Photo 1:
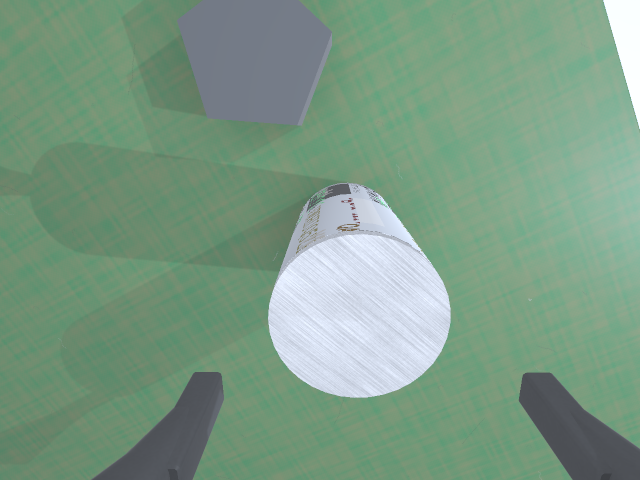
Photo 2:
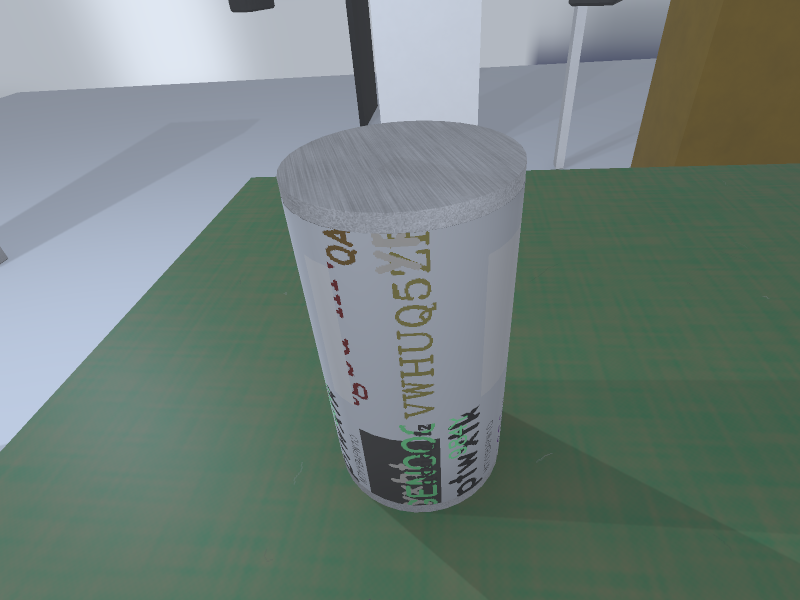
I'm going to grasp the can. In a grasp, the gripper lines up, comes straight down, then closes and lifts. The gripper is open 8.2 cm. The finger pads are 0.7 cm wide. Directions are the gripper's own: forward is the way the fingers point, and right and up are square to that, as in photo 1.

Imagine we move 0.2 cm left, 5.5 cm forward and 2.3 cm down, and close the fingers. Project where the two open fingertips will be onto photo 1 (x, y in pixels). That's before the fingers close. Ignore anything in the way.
[257, 349] and [447, 349]

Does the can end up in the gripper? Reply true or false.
false

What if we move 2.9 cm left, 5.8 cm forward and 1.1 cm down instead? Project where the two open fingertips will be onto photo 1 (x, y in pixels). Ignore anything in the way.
[196, 320] and [385, 319]

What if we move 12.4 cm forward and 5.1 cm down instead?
[284, 325] and [414, 325]
